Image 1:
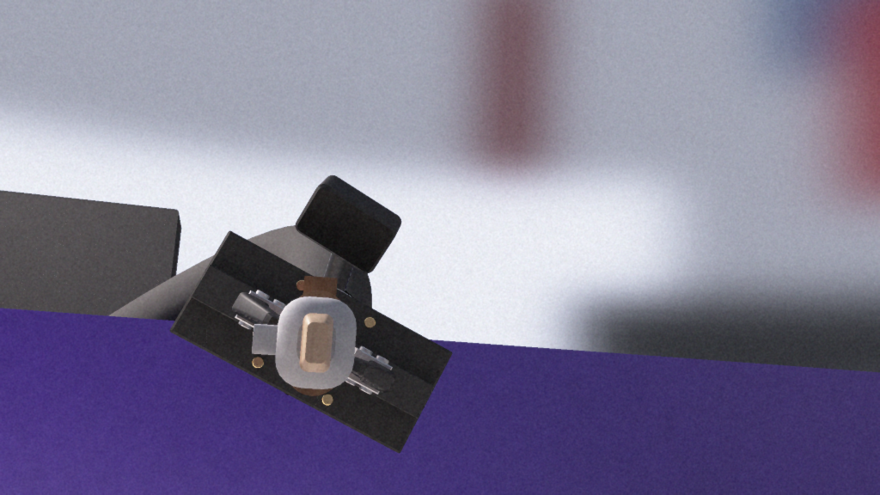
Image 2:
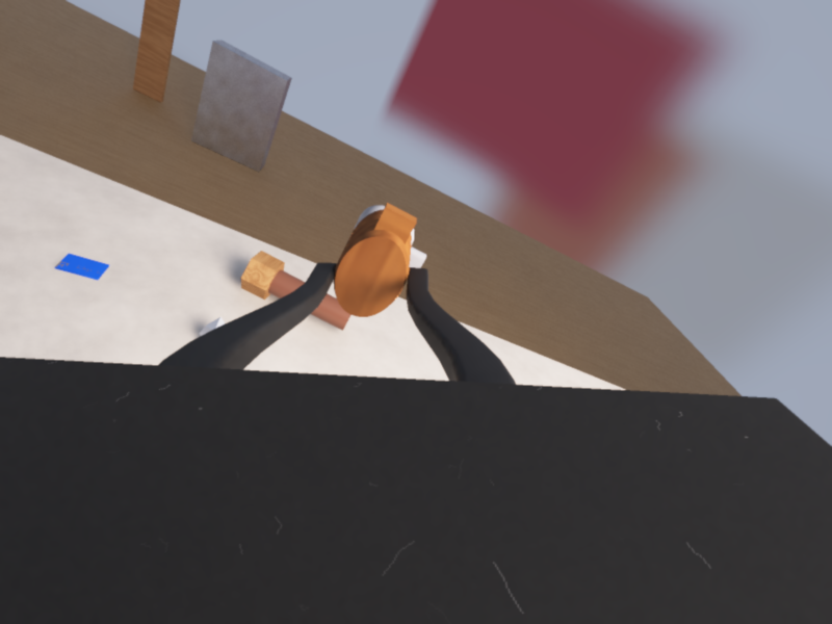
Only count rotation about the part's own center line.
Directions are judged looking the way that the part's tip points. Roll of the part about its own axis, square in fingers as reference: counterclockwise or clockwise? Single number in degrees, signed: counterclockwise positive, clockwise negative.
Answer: -25
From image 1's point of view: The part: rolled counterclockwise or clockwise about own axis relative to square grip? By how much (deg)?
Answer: 25° counterclockwise
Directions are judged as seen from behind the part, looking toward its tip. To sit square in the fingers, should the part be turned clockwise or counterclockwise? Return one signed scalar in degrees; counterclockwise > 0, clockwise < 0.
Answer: 25
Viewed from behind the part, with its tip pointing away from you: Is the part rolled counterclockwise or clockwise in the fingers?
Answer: Clockwise
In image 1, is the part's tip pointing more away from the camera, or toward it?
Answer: Toward
